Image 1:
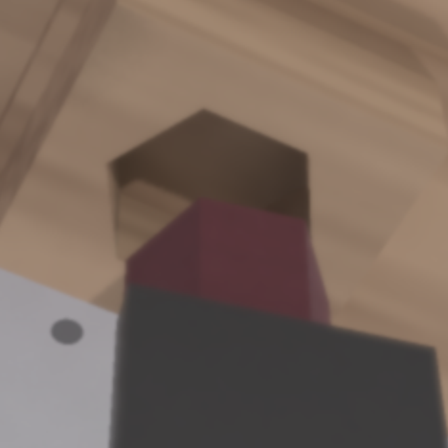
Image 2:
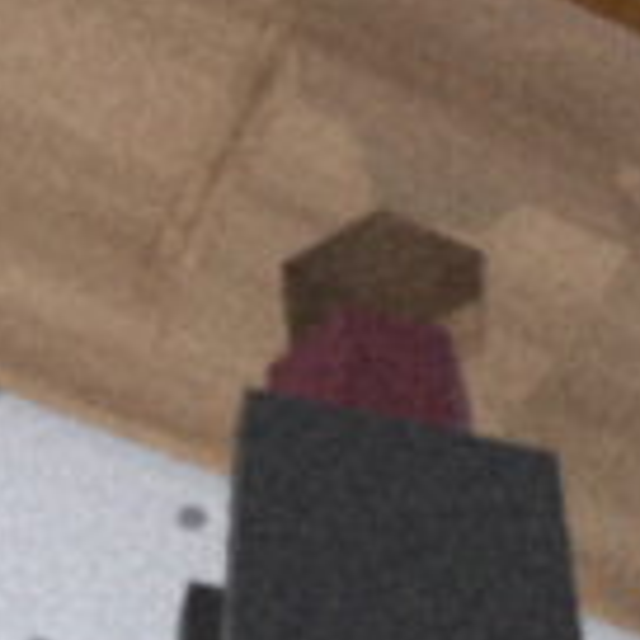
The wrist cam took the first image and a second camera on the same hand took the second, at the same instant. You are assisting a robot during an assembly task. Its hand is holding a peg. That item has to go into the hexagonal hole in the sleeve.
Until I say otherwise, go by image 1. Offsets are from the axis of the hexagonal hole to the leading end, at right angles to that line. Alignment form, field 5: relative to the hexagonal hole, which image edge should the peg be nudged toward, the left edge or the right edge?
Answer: Left edge

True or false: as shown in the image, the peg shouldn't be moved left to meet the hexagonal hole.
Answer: False

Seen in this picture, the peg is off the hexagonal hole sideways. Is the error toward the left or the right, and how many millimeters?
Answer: Toward the right, 1.5 mm

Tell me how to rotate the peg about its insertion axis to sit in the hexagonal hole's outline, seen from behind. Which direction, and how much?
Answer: Clockwise, 12 degrees

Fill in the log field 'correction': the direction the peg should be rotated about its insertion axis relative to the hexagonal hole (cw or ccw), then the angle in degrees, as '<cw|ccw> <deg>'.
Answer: cw 12
